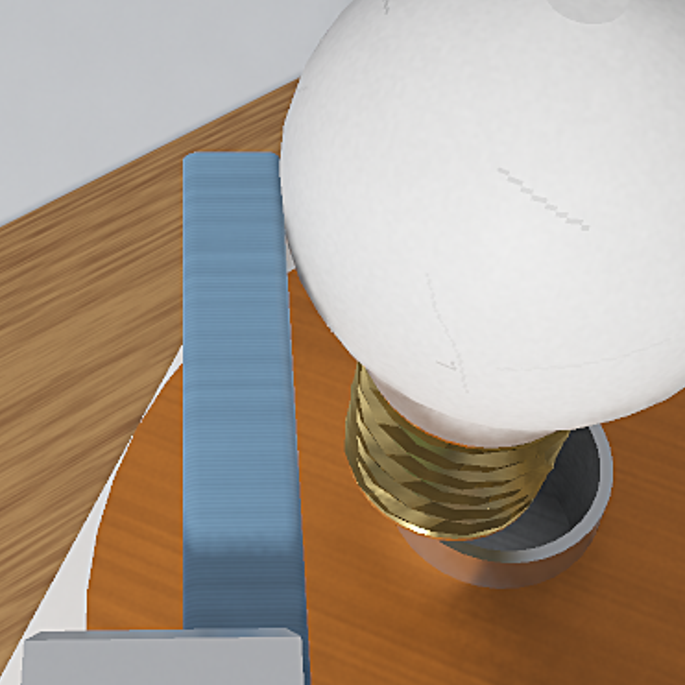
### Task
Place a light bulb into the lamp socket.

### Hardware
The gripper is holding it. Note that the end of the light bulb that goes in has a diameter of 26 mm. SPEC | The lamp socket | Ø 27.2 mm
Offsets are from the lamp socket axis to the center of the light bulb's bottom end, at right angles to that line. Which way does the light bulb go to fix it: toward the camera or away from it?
Away from the camera, 8.1 mm.
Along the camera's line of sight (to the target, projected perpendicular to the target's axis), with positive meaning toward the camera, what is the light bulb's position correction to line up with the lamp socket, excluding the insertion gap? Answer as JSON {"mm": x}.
{"mm": -8.1}
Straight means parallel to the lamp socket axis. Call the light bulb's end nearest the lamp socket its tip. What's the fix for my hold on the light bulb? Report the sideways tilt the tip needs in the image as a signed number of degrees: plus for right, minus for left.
4°
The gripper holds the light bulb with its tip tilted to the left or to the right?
The tip is tilted to the left.
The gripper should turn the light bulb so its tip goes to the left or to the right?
So the tip goes to the right.
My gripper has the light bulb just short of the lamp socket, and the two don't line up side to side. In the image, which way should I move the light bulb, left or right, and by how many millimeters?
Right, 7.2 mm
